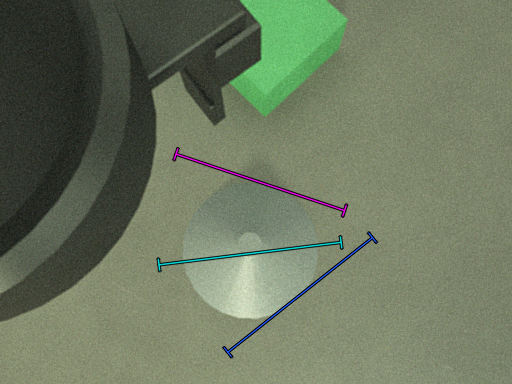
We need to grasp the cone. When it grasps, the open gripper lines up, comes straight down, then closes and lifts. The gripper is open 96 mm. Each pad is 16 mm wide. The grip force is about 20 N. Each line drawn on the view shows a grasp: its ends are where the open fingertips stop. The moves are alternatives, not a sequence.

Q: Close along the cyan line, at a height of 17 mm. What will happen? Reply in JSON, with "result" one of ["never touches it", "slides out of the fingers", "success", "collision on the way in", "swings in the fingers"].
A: {"result": "slides out of the fingers"}

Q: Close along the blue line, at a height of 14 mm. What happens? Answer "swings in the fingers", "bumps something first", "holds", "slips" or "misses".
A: misses
